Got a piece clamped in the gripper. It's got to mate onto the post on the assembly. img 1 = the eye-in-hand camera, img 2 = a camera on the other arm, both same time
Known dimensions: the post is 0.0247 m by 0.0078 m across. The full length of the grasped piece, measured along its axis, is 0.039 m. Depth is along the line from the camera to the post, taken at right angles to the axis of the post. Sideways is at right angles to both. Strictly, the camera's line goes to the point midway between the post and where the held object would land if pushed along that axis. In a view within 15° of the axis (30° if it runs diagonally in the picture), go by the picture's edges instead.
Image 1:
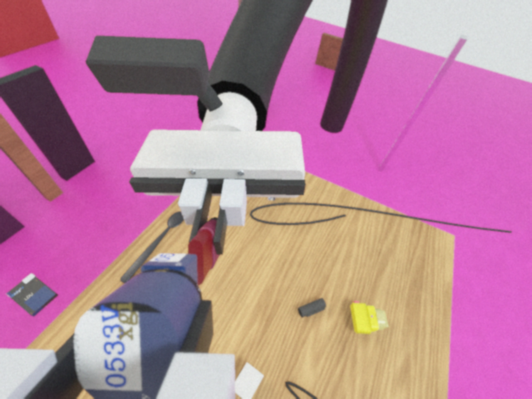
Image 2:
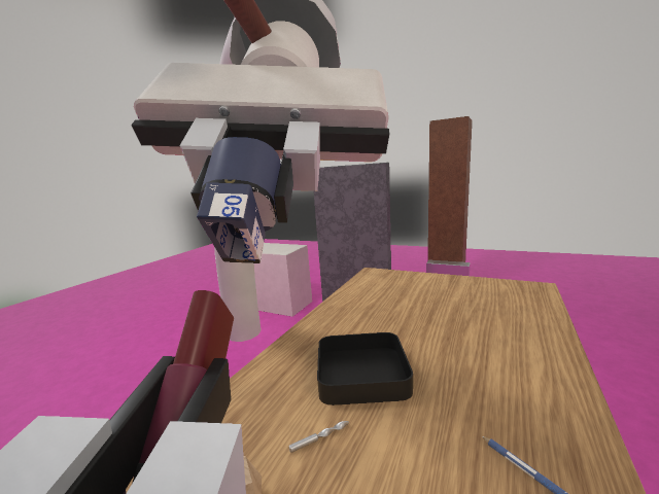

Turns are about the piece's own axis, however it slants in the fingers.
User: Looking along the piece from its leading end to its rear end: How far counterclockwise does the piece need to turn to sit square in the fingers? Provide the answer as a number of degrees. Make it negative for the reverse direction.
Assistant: 0
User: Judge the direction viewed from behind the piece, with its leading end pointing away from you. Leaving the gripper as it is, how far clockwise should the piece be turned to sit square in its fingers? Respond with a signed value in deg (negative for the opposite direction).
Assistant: 0
